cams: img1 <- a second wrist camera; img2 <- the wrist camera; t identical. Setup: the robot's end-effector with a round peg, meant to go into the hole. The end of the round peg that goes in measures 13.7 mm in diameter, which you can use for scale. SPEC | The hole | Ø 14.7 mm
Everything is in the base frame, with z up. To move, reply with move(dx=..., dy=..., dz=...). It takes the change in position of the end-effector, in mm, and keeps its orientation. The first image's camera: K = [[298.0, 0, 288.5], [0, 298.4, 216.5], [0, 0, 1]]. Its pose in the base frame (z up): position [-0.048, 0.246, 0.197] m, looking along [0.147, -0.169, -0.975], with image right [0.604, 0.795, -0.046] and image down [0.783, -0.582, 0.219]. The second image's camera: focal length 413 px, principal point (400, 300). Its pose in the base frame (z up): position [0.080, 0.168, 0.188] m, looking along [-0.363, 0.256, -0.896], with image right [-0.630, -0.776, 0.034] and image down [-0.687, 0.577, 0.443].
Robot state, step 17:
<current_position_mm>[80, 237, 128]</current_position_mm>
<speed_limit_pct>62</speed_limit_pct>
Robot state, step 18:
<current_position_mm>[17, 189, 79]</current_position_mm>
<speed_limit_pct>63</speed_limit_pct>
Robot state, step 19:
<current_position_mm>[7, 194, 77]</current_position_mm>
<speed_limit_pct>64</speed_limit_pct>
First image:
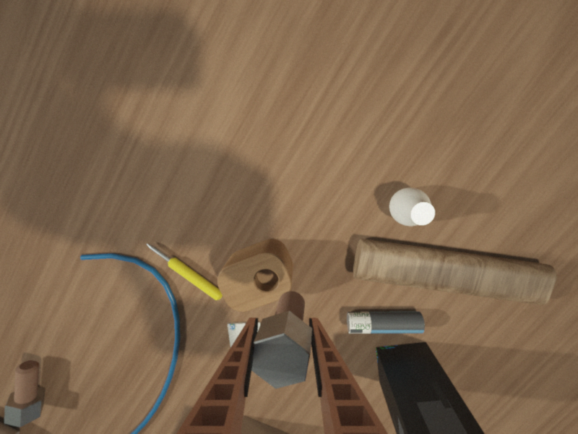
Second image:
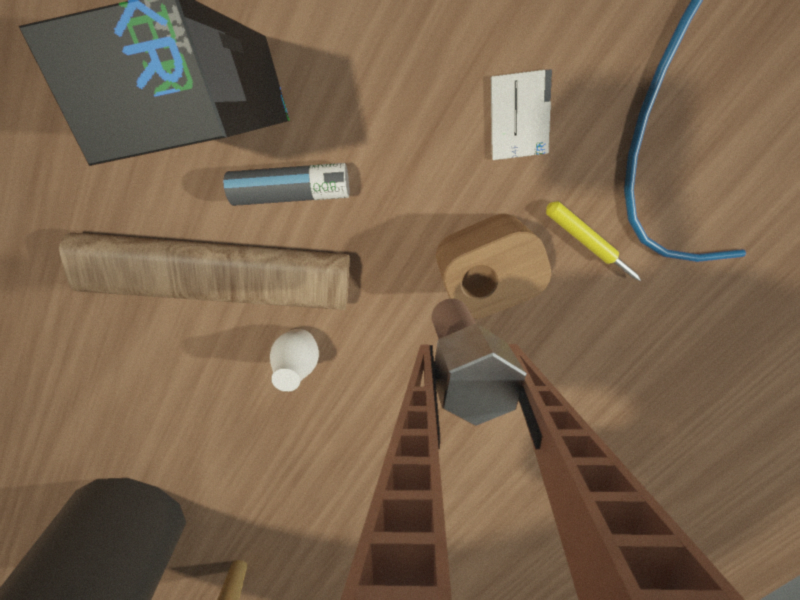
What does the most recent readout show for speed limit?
64%
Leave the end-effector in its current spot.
move(dx=0, dy=0, dz=0)
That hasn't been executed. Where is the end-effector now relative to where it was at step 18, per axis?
[-10, 5, -2]
